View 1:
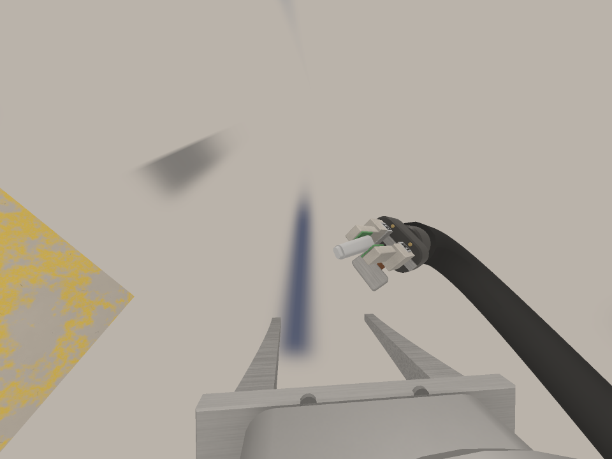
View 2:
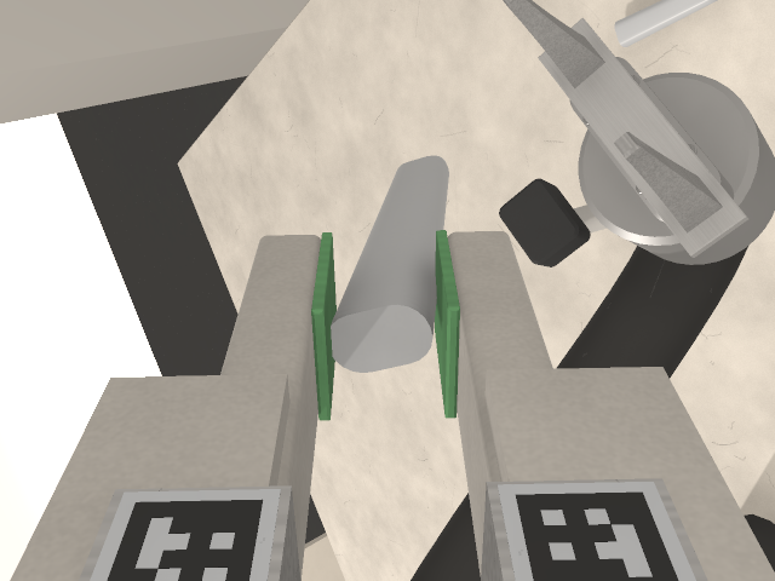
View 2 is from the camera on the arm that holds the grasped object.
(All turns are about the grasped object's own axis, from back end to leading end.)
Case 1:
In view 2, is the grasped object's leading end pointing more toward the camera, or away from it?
Away

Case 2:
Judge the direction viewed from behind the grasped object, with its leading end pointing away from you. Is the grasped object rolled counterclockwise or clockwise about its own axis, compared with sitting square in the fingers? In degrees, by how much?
Counterclockwise, 19°

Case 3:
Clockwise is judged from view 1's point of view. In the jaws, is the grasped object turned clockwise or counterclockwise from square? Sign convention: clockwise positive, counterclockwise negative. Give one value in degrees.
+19

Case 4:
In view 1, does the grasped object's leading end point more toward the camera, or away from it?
Toward
